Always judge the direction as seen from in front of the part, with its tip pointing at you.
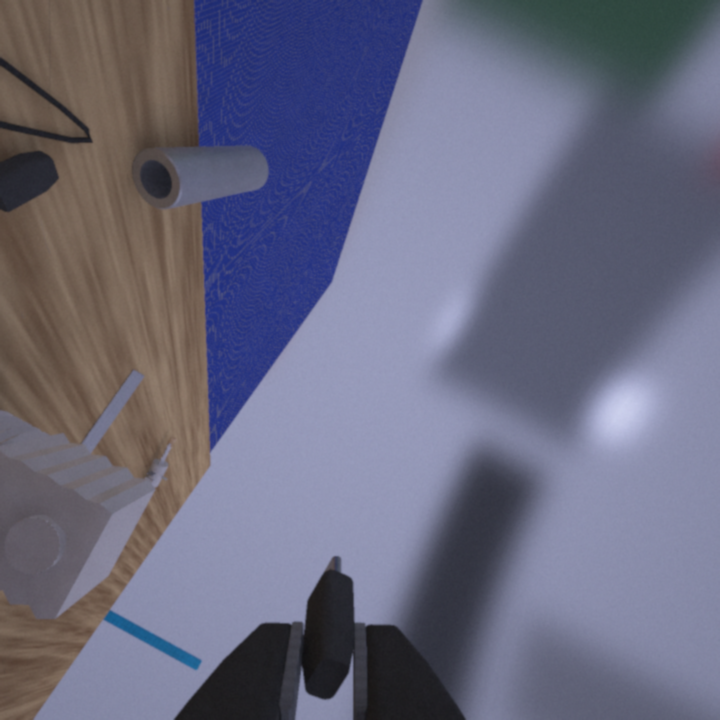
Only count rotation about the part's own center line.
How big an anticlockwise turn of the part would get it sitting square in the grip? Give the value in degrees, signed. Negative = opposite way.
-26
